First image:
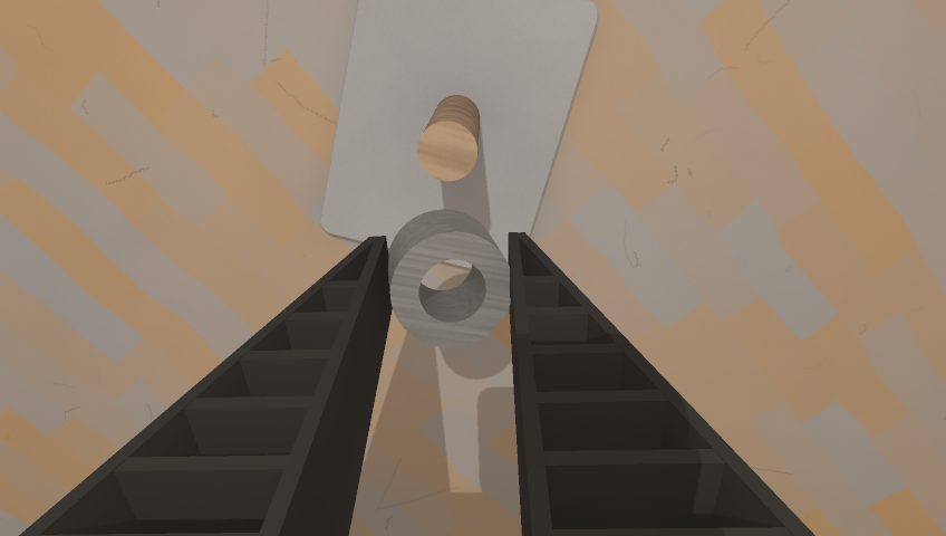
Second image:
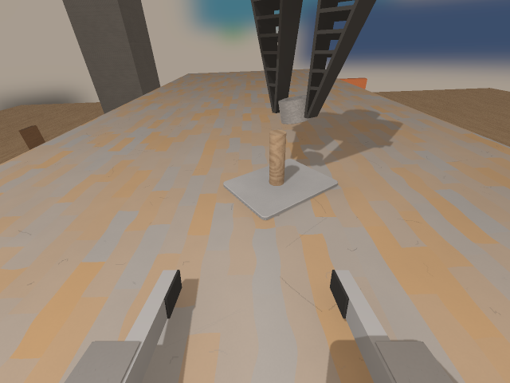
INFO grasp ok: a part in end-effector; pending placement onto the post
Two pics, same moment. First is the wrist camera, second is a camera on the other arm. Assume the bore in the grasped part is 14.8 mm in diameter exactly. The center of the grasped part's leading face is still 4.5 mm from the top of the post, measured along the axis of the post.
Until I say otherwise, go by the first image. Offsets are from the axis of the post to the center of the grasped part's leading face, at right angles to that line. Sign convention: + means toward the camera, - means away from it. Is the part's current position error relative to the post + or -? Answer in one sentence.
The error is -.
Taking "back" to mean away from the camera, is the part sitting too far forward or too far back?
too far back
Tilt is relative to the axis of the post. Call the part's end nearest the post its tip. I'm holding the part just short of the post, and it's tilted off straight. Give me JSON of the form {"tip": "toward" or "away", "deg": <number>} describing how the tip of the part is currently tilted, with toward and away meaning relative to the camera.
{"tip": "away", "deg": 4.4}
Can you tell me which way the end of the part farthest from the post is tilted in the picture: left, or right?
Right
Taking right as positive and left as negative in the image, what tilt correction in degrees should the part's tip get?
9.9°
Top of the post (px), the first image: [447, 151]
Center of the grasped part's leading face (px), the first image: [442, 262]
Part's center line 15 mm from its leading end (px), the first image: [450, 285]
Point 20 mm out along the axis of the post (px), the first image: [441, 172]
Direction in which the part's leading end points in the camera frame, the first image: [-0.16, -0.34, 0.92]
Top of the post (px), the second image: [277, 132]
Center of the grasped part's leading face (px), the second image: [296, 120]
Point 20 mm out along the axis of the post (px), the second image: [278, 108]
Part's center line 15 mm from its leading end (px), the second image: [294, 102]
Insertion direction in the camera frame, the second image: [0.03, 0.84, 0.54]
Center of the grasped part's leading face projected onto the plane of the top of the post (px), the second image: [295, 125]
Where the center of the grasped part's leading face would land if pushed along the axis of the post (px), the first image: [443, 255]
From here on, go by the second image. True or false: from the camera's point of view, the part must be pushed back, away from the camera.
False
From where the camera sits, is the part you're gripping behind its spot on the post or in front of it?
Behind
